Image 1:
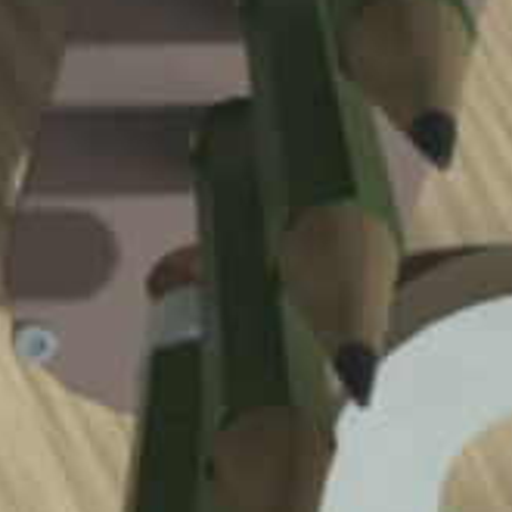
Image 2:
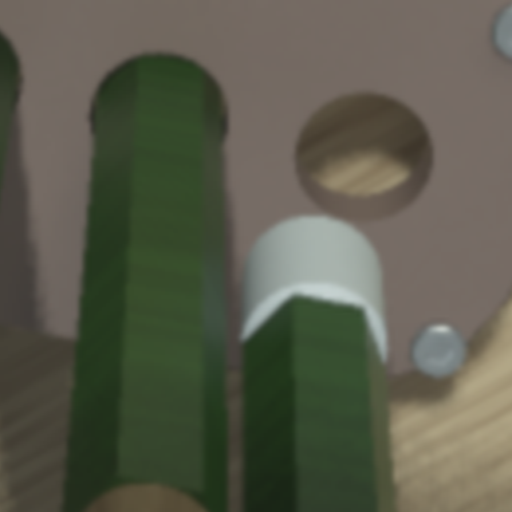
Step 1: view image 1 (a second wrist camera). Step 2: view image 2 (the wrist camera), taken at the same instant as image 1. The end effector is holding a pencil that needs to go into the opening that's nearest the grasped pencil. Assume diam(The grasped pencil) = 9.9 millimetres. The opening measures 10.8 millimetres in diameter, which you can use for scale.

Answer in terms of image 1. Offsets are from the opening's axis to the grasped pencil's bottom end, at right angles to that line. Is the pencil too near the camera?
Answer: Yes
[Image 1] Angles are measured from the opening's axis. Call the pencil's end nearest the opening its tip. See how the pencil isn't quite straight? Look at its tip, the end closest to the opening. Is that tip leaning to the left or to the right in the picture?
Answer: Right
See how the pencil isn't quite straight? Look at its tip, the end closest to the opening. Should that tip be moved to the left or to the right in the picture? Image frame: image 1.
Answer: Left
